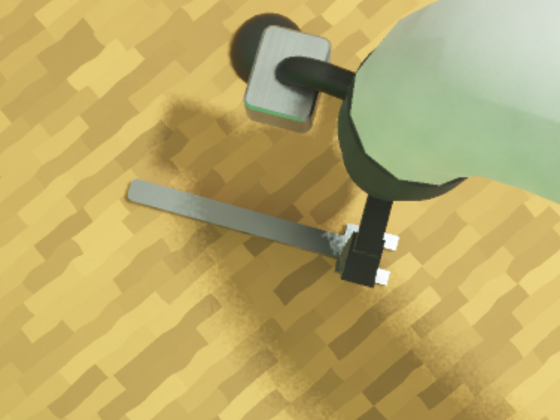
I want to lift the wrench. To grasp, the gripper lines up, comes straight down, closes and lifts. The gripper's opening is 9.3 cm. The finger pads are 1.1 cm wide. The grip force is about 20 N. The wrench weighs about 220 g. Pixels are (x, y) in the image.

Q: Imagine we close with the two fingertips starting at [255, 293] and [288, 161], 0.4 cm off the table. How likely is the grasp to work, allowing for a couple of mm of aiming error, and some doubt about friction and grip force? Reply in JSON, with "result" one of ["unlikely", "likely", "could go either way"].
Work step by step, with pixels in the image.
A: Way in: clear.
The fingers overlap it by 0.5 cm from their tips.
Width at the pads: 1.4 cm
Once gripped, the pads press on it head-on.
Weight: about 220 g
Center of mass: [272, 228], 0.0 cm horizontally from the middle of where it's gripped
The pads can hold that.
Answer: {"result": "likely"}
